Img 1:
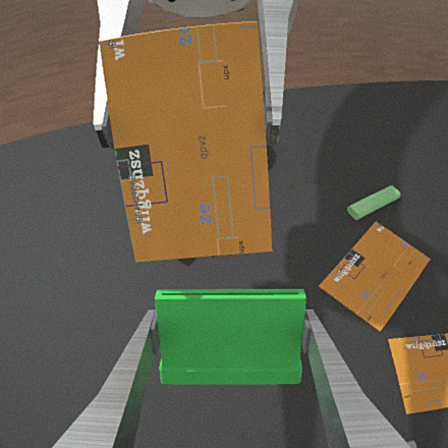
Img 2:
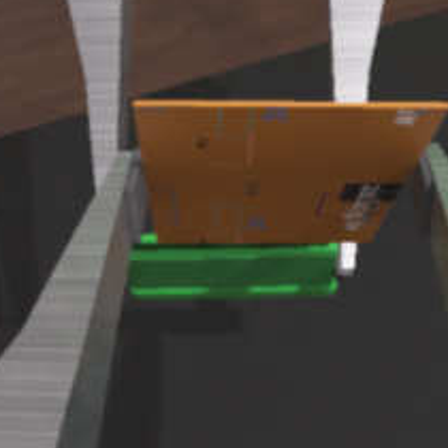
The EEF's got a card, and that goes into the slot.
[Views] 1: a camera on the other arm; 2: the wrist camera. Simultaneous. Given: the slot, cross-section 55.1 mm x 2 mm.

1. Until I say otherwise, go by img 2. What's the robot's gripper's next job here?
Swing the card's rear end 4.6° left, pivoting on its tip. Shift the card 10.1 mm left and 5.0 mm to the far side. Then guide it straight in.
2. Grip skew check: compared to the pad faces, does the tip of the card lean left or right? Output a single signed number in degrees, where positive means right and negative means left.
-4.7
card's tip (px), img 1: (203, 256)
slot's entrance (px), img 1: (230, 293)
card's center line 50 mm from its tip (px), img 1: (187, 129)
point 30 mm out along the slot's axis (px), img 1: (230, 223)
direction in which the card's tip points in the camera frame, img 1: [0.09, 0.86, 0.50]
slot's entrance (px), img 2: (225, 245)
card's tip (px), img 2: (264, 241)
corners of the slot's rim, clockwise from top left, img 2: (125, 243), (326, 238), (326, 246), (125, 250)
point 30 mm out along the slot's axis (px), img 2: (217, 211)
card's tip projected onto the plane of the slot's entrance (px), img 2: (265, 256)
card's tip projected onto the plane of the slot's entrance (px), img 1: (204, 289)
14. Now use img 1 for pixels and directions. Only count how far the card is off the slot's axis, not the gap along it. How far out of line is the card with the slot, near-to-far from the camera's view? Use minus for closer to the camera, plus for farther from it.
+3.9 mm
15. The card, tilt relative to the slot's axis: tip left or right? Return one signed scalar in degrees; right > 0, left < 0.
4.7
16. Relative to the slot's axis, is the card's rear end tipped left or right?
left
